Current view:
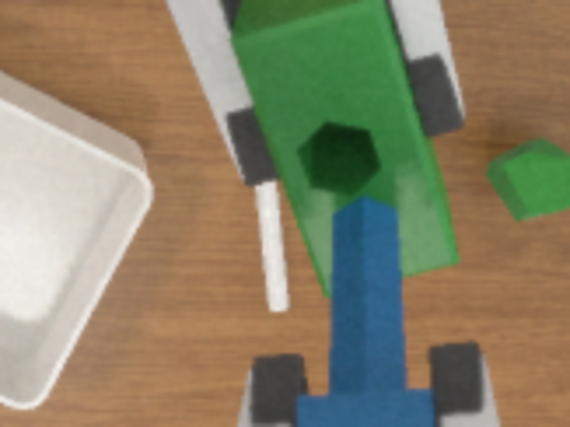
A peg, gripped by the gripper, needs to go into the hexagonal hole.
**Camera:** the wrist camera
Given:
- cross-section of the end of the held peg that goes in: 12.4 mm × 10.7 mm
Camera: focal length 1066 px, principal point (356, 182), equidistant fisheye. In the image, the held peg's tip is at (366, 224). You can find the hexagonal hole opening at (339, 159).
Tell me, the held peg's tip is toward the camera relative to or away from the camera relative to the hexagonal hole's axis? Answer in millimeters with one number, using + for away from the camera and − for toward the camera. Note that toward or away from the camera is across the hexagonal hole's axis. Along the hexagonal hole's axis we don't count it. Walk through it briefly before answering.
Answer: Leading end at (366, 224), hexagonal hole at (339, 159)
Gap along the axis ≈ 1.1 mm
Pushed straight in, it lands at (366, 221)
Its miss has a component of 62.1 px away from the camera
Scale that way ≈ 5.38 px/mm
Offset = 62.1 / 5.38 = 11.5 mm
Final answer: 11.5
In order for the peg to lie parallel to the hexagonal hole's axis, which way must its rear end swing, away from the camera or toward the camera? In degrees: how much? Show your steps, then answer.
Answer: Leading end at (366, 224)
30 mm back along its center line: (368, 351)
If it were straight, that would be at (369, 325)
The difference has a component of 27.4 px away from the camera
At about 5.66 px/mm, that's 27.4 / 5.66 = 4.8 mm
Its rear end leans asin(4.8 / 30) = 9° that way, so its leading end points toward the camera
Final answer: Toward, 9°
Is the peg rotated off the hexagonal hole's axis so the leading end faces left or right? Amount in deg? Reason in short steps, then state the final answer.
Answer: Leading end at (366, 224)
30 mm back along its center line: (368, 351)
If it were straight, that would be at (369, 325)
The difference has a component of 1.3 px left
At about 6.93 px/mm, that's 1.3 / 6.93 = 0.2 mm
Its rear end leans asin(0.2 / 30) = 0° that way
Final answer: 0°
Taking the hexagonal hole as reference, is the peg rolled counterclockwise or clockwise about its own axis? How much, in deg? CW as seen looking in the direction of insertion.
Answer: Clockwise, 12°
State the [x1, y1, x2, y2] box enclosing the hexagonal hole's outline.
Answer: [298, 122, 380, 195]
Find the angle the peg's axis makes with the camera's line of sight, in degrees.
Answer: 38°
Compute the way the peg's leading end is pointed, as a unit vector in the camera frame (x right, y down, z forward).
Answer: [0.00, -0.59, 0.81]
